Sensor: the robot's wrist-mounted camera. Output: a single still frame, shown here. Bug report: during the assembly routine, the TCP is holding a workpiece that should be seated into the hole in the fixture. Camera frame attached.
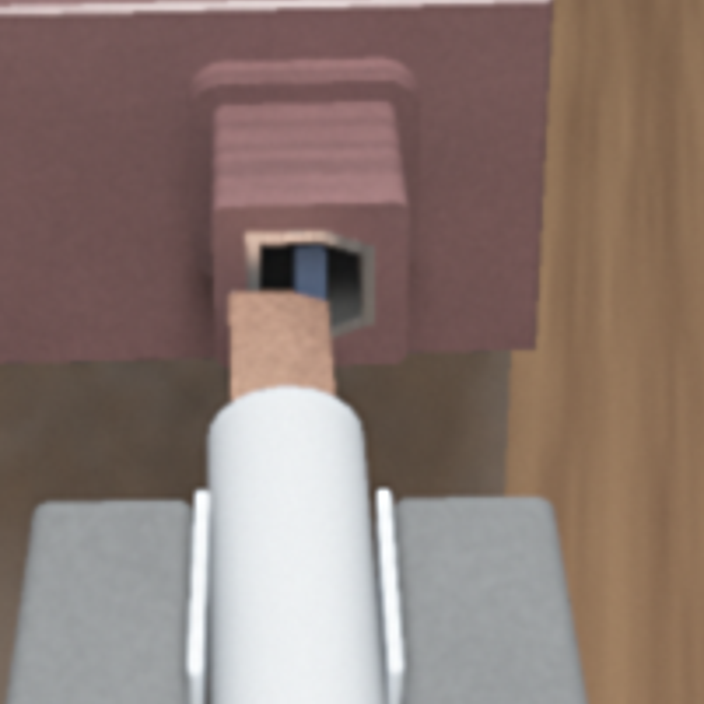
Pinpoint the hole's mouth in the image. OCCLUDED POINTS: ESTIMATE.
(310, 286)

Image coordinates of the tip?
(278, 327)

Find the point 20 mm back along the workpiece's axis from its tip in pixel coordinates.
(290, 549)

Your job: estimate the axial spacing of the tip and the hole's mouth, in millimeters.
1.6

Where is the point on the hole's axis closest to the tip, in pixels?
(311, 300)

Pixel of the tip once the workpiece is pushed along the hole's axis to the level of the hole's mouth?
(278, 313)

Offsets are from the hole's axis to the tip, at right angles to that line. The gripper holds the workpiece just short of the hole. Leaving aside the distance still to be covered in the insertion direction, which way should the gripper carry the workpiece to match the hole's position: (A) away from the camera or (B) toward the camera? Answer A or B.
B

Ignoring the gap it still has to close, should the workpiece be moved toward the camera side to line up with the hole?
Yes

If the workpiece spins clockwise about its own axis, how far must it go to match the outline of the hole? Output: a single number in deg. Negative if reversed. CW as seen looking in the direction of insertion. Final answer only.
0

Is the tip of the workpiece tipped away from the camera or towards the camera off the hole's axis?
towards

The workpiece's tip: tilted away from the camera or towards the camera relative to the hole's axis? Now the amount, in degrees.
6 deg towards

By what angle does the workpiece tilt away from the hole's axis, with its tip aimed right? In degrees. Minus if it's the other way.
0

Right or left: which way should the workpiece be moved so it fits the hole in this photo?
right

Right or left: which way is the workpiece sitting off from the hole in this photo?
left
